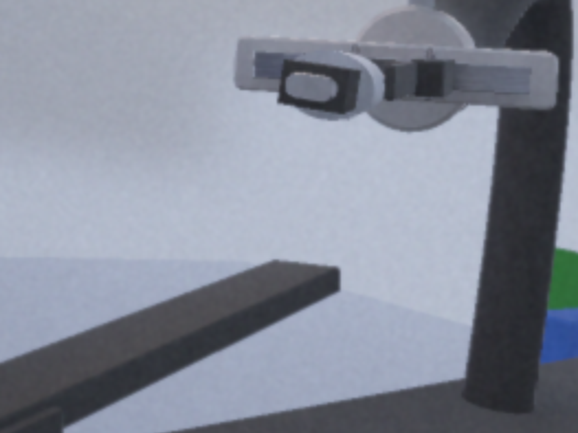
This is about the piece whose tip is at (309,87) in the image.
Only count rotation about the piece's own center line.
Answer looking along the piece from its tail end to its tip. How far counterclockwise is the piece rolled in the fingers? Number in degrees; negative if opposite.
5.8

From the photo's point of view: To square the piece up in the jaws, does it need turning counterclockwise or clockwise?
counterclockwise

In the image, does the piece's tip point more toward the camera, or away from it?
toward
